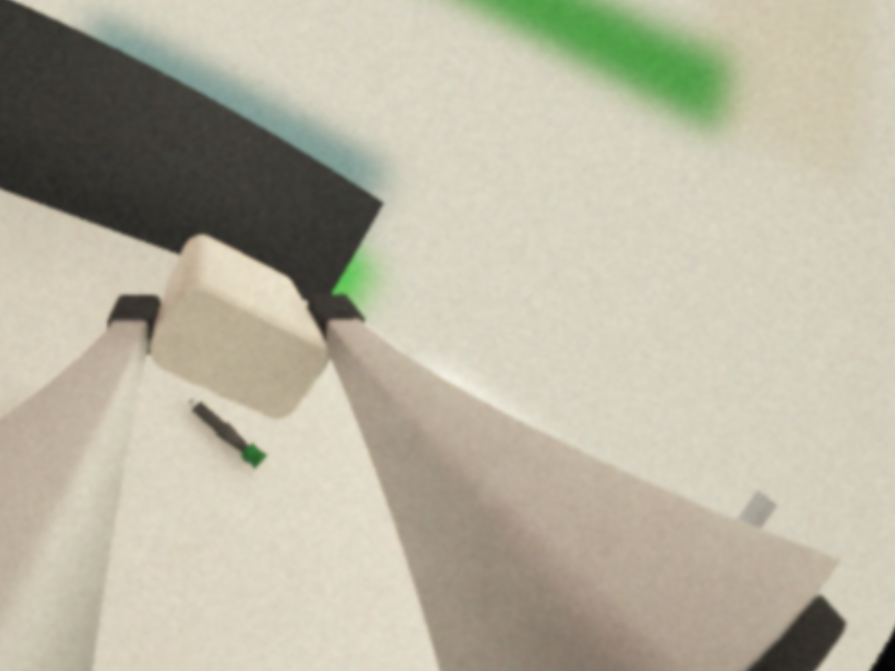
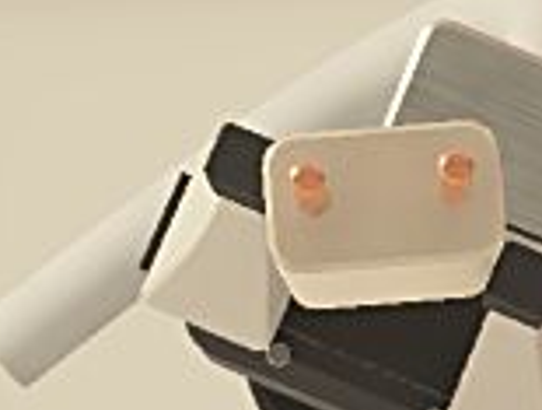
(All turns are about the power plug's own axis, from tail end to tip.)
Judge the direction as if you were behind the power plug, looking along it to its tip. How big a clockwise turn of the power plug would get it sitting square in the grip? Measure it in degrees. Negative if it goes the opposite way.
-28
